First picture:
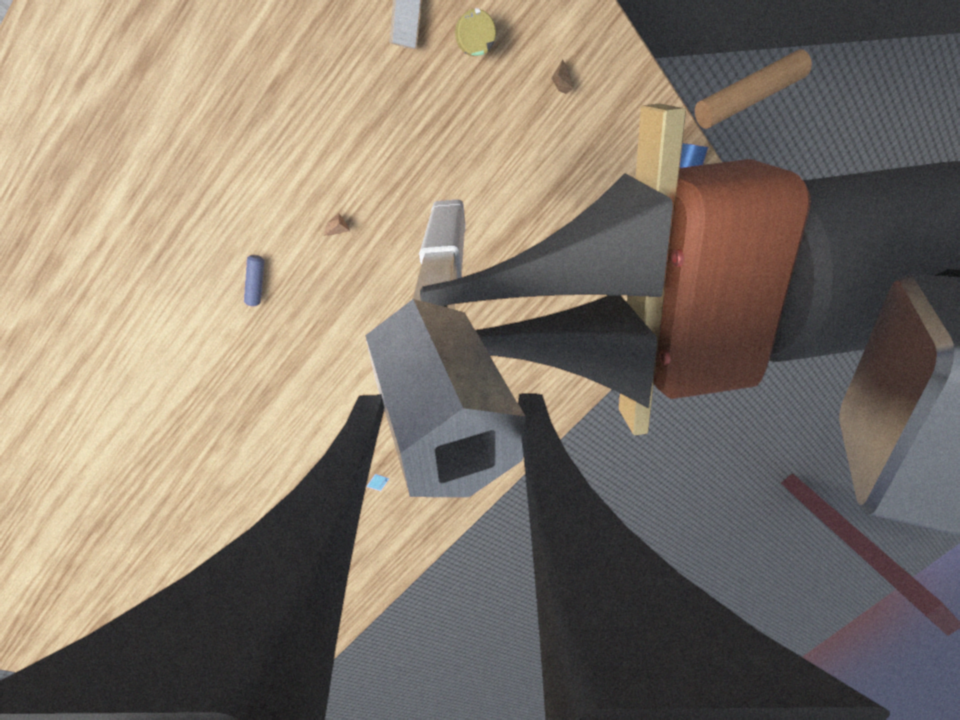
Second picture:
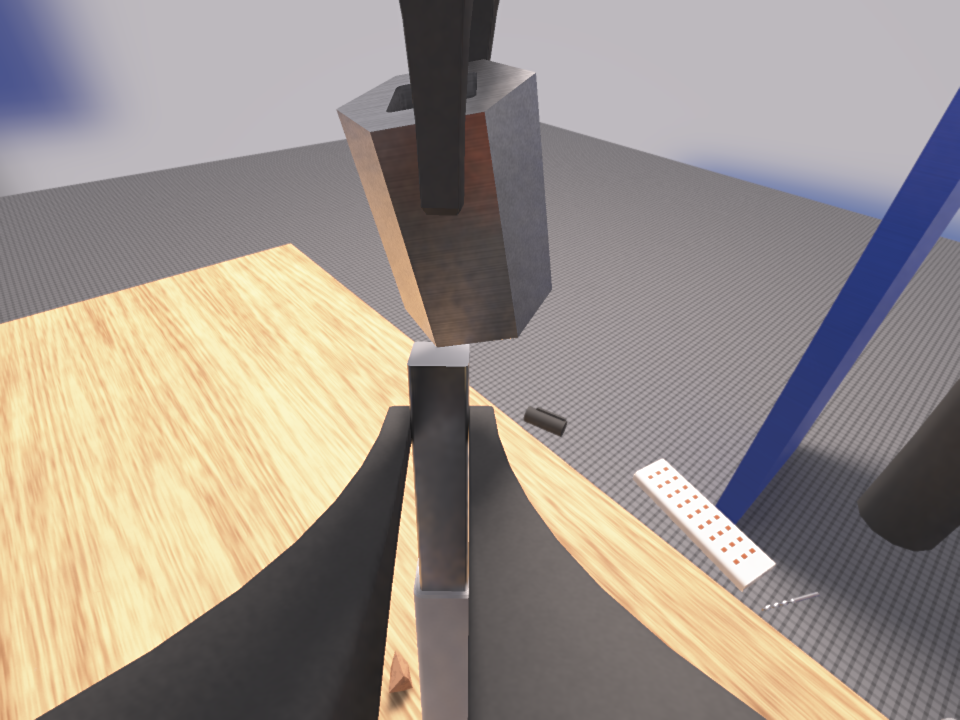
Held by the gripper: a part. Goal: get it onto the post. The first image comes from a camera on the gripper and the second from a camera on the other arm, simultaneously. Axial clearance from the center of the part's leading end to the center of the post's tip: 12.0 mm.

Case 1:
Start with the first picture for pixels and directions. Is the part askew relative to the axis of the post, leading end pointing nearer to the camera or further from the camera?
nearer

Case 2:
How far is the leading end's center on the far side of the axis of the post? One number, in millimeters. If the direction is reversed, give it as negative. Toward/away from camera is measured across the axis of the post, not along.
-7.7

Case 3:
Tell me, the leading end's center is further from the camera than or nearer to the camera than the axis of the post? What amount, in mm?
nearer, 7.7 mm

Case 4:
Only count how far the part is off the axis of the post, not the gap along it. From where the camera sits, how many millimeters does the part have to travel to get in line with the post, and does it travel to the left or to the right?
2.4 mm, to the right

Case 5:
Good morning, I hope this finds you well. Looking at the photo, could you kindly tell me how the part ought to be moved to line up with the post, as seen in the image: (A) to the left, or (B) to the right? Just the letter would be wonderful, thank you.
B

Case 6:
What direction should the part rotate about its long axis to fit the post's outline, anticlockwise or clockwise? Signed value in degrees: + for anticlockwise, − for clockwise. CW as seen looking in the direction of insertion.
2

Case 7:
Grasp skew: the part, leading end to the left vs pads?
yes

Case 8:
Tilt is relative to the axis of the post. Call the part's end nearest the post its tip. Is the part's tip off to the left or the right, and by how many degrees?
The left, 21°

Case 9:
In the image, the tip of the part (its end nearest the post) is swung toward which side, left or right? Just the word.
left

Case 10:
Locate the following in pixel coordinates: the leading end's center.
(419, 345)

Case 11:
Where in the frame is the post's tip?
(427, 347)

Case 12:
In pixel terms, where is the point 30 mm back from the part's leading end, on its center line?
(452, 425)

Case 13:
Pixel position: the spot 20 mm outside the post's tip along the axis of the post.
(420, 387)

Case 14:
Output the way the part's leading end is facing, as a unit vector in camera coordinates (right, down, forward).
[-0.34, -0.62, 0.70]

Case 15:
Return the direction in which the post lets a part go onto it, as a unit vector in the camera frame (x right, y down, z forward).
[-0.01, -0.54, 0.84]

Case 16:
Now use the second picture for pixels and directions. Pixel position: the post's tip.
(439, 353)

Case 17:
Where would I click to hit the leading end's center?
(477, 300)

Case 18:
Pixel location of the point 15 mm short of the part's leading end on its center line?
(464, 235)

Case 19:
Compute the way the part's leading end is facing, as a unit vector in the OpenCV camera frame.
[0.16, 0.71, 0.69]

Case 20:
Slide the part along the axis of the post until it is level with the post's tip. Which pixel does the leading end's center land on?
(477, 353)

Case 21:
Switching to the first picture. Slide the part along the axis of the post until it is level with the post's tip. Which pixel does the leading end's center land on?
(423, 324)
